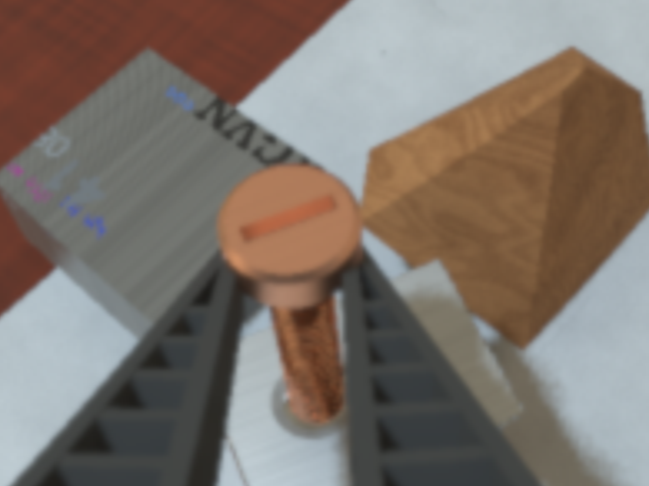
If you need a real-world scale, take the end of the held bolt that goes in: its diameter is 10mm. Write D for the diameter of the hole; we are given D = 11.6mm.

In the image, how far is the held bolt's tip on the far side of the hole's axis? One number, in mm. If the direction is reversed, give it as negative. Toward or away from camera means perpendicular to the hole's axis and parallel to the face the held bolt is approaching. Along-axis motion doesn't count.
-1.3

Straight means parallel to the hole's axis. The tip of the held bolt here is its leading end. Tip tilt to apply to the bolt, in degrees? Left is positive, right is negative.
-2°

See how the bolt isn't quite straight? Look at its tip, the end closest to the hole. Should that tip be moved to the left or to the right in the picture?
Right
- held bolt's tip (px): (317, 400)
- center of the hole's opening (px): (314, 399)
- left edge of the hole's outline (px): (282, 407)
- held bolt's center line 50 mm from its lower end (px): (295, 260)
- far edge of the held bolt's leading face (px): (311, 376)
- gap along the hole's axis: 2.4 mm
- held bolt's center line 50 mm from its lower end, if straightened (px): (284, 265)
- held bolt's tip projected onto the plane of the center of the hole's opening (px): (318, 405)
